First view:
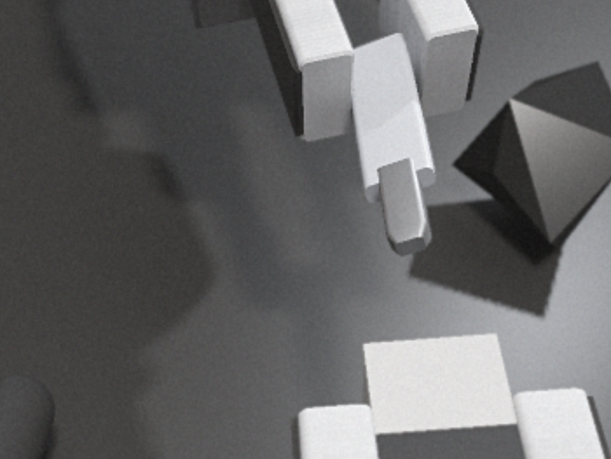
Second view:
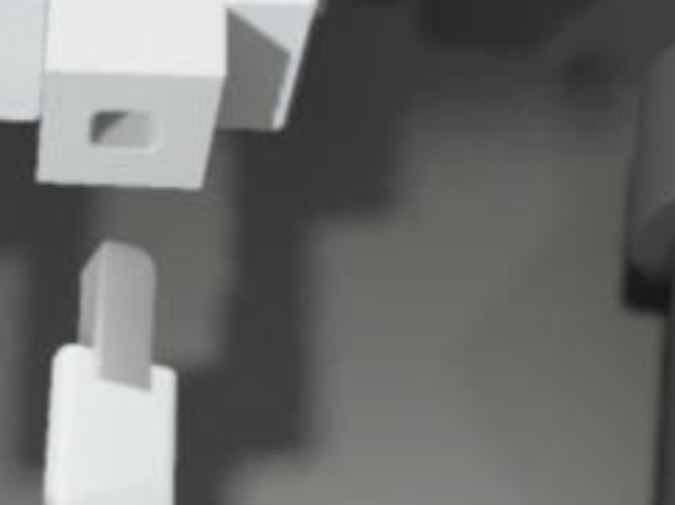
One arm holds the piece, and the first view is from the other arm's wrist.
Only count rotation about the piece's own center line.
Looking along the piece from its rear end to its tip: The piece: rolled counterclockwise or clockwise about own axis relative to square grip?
Clockwise
